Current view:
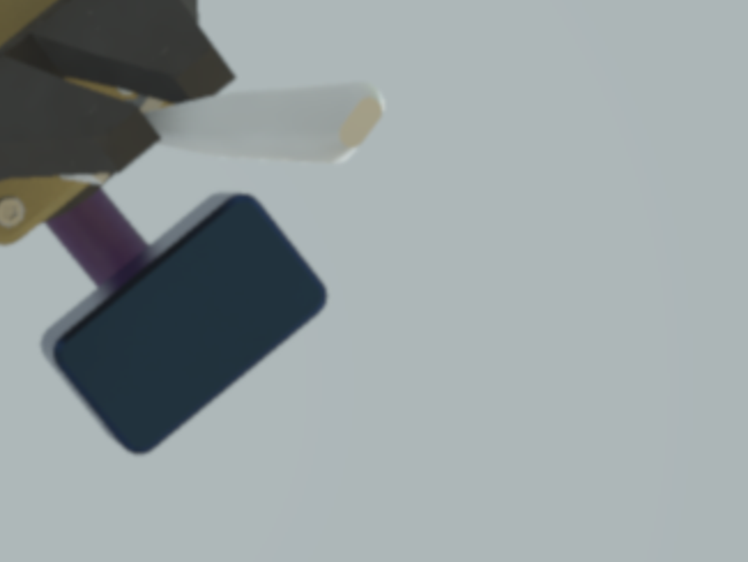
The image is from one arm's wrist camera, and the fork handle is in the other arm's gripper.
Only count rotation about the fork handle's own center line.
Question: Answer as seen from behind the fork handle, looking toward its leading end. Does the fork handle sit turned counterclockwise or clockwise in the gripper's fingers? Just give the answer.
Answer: Clockwise
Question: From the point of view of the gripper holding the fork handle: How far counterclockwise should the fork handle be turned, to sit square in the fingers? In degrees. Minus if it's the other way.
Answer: 15
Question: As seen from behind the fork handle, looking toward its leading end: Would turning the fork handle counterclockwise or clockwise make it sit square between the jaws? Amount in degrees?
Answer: Counterclockwise, 15°
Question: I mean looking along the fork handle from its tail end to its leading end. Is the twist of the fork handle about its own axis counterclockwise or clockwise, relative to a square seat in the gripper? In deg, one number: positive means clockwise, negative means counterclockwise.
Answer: 15
